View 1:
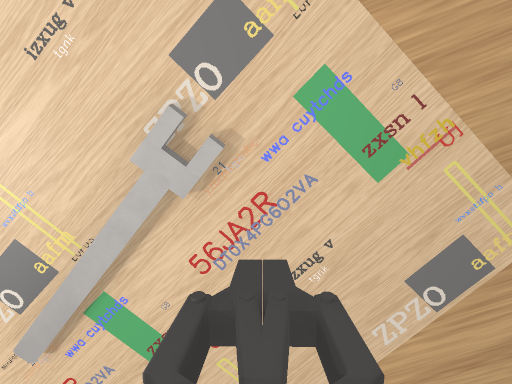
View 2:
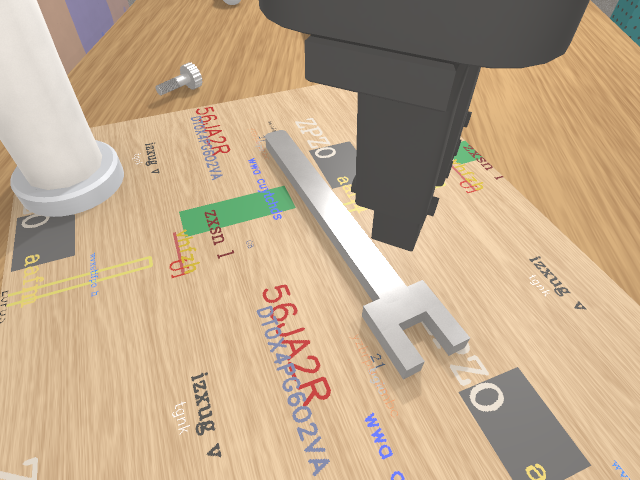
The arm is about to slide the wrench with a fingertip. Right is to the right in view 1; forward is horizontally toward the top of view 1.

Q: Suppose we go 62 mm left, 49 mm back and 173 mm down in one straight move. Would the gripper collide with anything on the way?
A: Yes.
